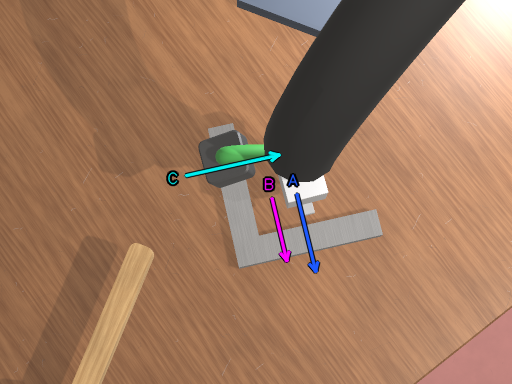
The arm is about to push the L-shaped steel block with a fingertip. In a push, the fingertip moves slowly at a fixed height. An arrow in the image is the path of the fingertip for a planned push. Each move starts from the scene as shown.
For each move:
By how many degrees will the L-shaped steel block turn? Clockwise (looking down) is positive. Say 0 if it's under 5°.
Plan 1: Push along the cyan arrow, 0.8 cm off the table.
34
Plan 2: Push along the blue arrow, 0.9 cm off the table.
16
